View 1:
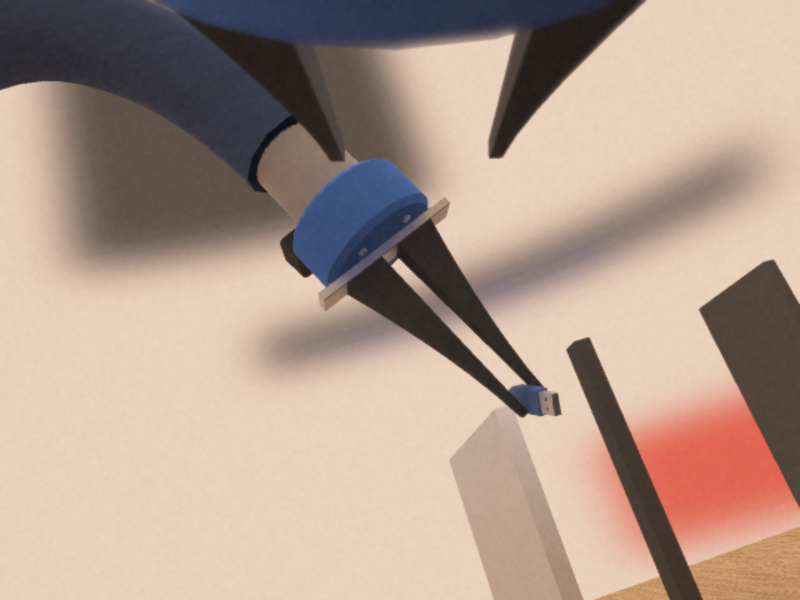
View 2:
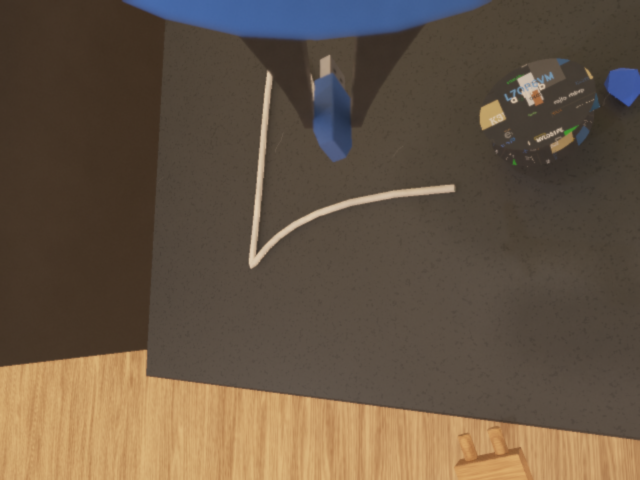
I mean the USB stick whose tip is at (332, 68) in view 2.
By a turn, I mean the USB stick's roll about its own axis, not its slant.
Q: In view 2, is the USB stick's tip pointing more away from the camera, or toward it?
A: Away

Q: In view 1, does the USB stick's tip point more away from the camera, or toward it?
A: Toward

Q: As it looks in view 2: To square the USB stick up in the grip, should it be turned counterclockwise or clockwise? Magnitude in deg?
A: Clockwise, 28 degrees
